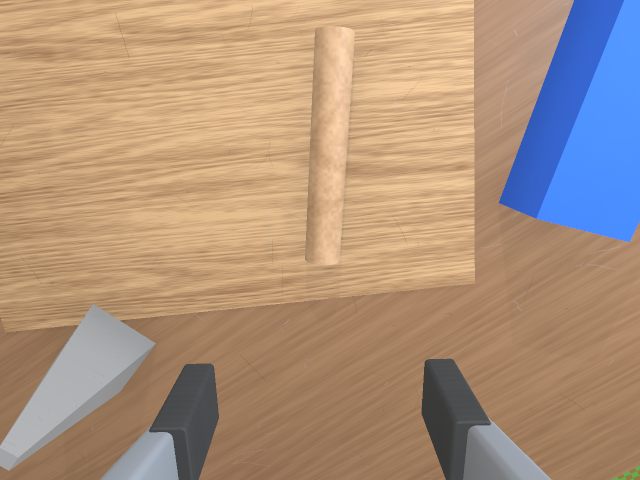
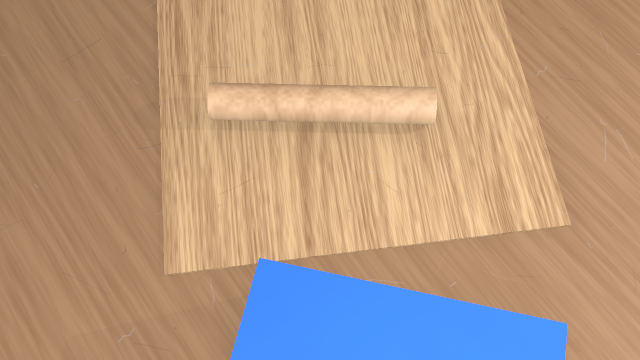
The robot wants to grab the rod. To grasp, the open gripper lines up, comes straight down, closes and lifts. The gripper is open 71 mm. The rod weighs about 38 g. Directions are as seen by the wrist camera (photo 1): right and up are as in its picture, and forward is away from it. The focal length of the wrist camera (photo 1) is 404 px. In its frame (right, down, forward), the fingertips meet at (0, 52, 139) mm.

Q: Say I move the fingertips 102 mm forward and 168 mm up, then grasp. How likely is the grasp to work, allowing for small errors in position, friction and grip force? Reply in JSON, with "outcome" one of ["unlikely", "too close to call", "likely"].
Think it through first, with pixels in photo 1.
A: Open fingertips: (261, 47) and (379, 45)
Their height above the table: 12 mm
Way in: clear.
The fingers overlap it by 11 mm from their tips.
Width at the pads: 23 mm
Once gripped, the pads press on it about 5° from head-on.
Weight: about 38 g
Center of mass: (328, 153), 64 mm horizontally from the middle of where it's gripped
The pads can hold that.
Answer: {"outcome": "likely"}
